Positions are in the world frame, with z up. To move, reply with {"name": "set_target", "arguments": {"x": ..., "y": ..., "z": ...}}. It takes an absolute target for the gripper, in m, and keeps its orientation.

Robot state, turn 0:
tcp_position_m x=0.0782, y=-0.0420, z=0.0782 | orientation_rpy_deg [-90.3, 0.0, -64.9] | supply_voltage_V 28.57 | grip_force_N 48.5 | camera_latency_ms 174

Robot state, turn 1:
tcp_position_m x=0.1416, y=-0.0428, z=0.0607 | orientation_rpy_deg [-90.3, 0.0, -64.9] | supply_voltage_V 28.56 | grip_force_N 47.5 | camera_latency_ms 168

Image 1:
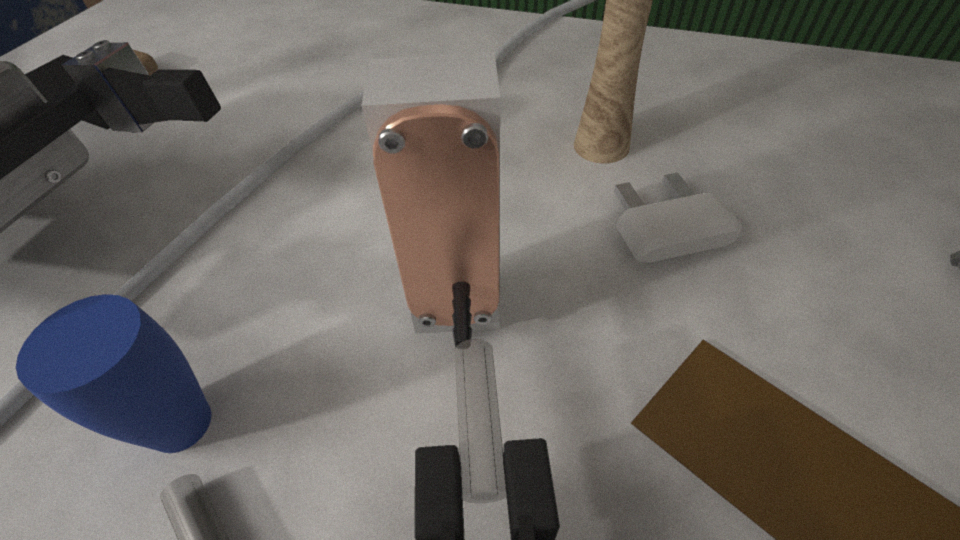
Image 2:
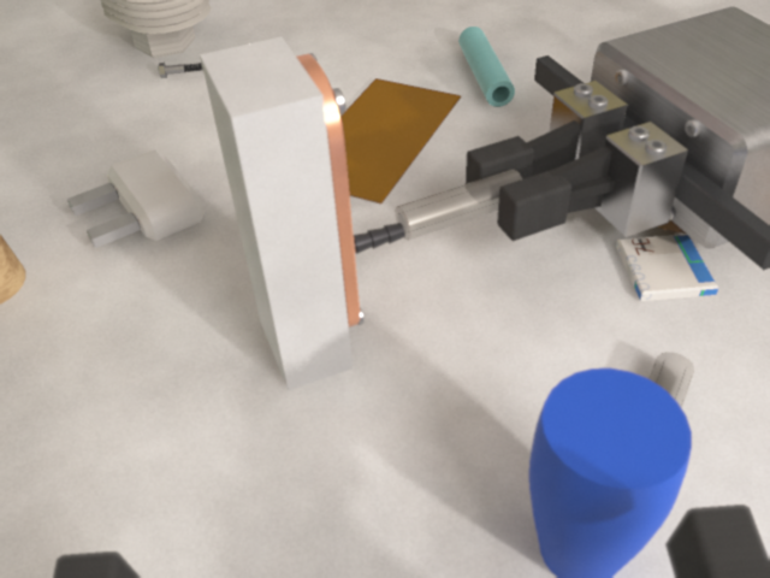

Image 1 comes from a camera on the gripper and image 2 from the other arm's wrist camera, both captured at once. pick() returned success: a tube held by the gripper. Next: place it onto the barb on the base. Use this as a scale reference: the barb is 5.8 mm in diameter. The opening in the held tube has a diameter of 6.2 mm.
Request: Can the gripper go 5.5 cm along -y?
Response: {"name": "set_target", "arguments": {"x": 0.1416, "y": -0.0978, "z": 0.0607}}
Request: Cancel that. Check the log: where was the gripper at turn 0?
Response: x=0.0782, y=-0.0420, z=0.0782
